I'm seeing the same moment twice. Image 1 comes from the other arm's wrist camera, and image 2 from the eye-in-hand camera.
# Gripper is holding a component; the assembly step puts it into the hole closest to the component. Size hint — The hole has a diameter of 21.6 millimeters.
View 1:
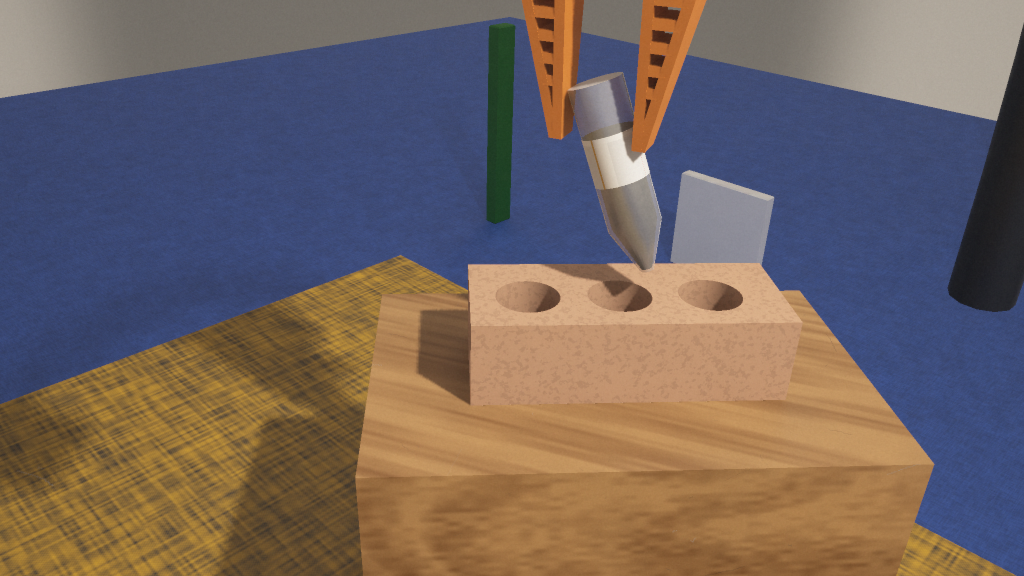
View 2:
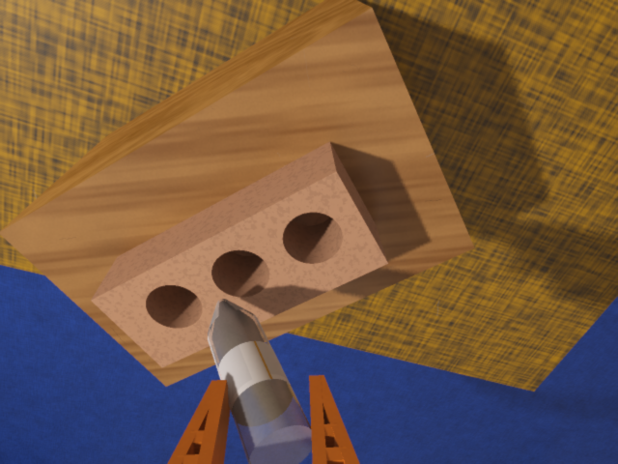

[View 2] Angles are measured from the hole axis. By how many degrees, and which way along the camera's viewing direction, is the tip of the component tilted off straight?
5.6° away from the camera
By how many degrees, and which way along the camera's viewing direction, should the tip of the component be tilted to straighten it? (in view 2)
5.6° toward the camera
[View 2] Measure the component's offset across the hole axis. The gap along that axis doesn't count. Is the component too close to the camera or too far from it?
Too far
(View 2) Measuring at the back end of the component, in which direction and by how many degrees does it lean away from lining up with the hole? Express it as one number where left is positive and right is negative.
-20.4°
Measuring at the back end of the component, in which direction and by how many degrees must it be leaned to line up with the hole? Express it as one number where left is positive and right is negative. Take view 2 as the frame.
+20.4°
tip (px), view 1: [647, 269]
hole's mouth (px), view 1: [619, 295]
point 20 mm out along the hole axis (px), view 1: [625, 241]
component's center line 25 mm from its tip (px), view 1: [627, 199]
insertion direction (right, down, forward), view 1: [-0.03, 0.88, 0.47]
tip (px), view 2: [222, 303]
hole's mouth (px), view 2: [240, 274]
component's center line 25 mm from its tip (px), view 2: [241, 348]
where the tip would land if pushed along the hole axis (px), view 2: [225, 290]
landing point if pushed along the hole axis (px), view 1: [644, 290]
